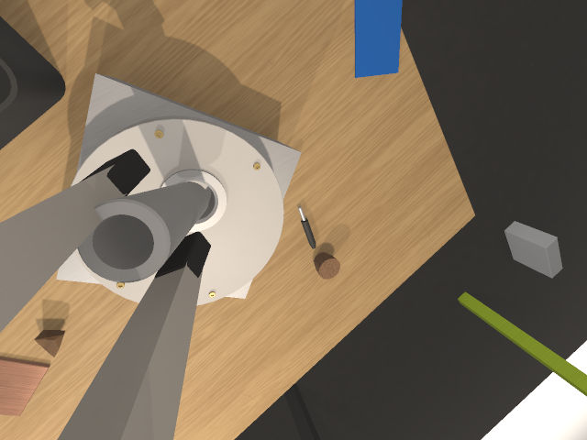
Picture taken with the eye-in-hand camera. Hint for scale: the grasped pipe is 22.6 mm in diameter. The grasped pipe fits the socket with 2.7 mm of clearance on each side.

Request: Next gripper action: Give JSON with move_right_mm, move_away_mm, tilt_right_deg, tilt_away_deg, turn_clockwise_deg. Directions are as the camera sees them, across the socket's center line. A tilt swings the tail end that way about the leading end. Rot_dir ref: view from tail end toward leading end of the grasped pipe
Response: {"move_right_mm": 1.8, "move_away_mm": 4.9, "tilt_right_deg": 9, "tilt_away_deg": 14, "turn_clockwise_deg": 0}
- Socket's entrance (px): (193,202)
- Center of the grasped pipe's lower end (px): (190,199)
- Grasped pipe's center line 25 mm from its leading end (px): (182,204)
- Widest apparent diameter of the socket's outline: 45 px
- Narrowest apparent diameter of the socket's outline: 40 px
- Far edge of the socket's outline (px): (197,221)
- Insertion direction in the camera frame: [-0.36, -0.38, 0.85]
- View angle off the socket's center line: 19.4 deg
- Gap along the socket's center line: 8.9 mm
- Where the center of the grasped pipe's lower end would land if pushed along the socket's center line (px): (189,195)
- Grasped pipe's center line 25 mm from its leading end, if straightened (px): (192,214)
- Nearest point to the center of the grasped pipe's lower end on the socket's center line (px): (194,206)
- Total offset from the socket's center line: 5.3 mm
